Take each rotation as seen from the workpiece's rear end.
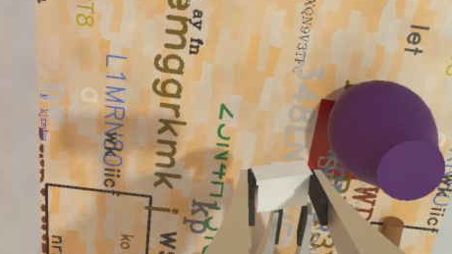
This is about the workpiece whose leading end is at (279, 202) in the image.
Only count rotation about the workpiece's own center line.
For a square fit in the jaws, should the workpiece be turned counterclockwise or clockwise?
clockwise
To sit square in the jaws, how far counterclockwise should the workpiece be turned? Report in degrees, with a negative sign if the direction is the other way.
-12
